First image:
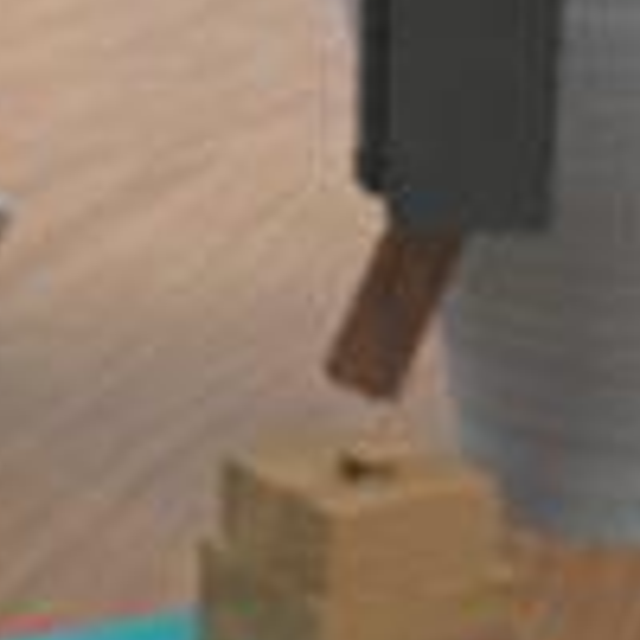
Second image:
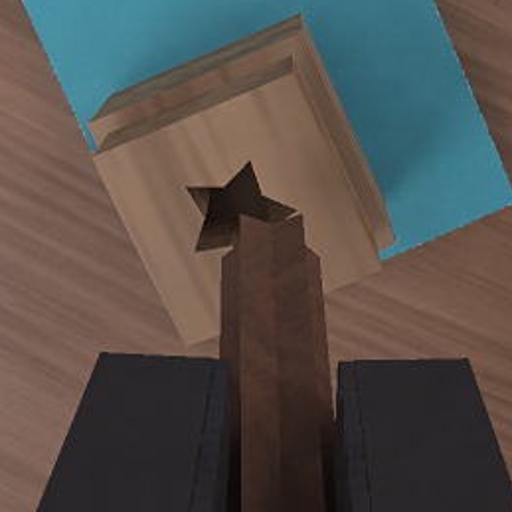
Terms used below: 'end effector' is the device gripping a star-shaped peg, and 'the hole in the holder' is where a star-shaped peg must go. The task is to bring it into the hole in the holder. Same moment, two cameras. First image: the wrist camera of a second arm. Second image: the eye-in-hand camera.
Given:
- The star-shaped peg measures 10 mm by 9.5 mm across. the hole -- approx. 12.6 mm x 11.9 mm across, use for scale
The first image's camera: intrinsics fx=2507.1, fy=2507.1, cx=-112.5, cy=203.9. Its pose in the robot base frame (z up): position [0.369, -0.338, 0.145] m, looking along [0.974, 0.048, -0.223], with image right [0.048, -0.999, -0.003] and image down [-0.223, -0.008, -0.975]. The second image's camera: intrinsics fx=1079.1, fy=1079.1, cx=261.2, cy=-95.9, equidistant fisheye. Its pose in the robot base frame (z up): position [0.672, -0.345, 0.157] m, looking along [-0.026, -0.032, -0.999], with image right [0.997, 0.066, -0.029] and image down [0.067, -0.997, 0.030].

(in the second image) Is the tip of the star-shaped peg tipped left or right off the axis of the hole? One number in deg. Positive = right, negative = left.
-5
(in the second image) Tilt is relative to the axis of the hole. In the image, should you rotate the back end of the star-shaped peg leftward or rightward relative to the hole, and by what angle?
Leftward, 5°
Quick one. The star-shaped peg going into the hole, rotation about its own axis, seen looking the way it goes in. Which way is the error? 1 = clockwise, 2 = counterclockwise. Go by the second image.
1
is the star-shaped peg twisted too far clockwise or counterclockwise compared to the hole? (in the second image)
clockwise
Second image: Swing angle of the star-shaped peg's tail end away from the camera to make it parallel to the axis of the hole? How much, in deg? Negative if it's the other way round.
-21
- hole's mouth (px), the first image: (359, 469)
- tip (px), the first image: (356, 389)
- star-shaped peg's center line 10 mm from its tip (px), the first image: (388, 316)
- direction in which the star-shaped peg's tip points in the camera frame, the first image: [-0.36, 0.92, 0.16]
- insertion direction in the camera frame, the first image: [0.00, 0.97, 0.22]
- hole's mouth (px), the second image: (237, 215)
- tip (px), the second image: (270, 245)
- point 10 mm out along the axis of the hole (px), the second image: (232, 246)
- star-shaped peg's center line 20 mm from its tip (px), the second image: (276, 393)
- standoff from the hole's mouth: 9 mm
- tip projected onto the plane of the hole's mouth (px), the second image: (272, 217)
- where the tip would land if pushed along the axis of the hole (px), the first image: (353, 459)
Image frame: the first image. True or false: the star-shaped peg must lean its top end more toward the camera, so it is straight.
True
